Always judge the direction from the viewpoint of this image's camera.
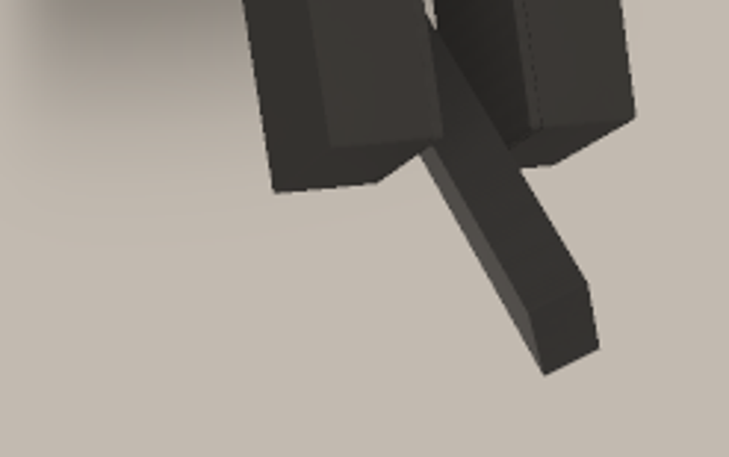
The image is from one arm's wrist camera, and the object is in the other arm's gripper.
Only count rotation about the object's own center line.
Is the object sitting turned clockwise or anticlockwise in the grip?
Anticlockwise
